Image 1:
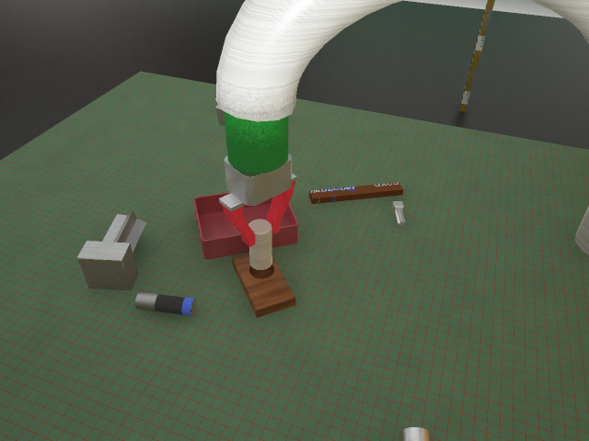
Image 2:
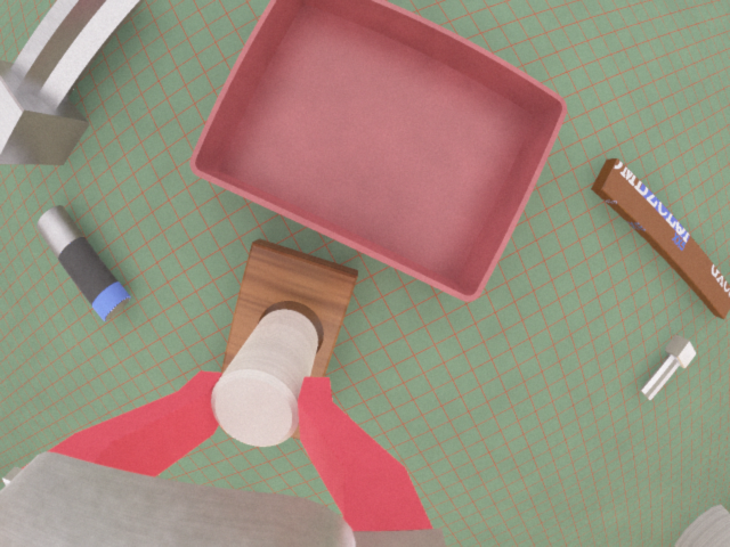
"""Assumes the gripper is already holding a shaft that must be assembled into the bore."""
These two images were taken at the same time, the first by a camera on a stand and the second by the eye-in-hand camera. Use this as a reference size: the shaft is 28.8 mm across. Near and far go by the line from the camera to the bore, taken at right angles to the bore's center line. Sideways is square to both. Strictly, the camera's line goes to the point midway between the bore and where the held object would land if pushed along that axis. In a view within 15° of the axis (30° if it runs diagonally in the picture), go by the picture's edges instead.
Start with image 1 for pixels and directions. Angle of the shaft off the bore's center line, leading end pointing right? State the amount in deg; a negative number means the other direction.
0

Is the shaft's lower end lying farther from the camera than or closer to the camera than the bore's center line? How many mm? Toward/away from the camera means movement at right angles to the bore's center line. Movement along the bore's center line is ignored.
Farther, 1.5 mm

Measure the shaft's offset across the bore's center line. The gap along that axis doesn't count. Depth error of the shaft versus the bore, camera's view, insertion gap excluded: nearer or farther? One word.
farther

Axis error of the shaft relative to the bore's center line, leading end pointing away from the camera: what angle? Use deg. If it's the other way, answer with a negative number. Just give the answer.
0

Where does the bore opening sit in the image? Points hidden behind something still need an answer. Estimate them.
(261, 269)

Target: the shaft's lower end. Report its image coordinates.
(261, 263)

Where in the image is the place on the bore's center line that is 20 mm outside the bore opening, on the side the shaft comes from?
(261, 258)

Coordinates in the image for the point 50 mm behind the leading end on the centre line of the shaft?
(260, 234)

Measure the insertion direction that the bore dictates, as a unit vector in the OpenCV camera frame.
[-0.01, 0.78, 0.63]

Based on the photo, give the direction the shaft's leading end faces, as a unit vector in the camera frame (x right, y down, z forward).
[-0.01, 0.77, 0.63]

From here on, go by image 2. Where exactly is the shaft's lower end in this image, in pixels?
(287, 338)

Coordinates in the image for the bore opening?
(290, 333)

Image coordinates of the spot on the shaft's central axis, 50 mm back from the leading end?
(263, 390)

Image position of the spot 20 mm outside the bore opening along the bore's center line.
(282, 349)

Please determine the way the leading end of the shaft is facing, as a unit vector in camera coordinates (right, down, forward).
[-0.02, -0.21, 0.98]

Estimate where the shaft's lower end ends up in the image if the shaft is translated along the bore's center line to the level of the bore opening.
(290, 330)

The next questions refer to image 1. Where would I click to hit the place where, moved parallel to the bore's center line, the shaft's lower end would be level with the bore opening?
(261, 268)
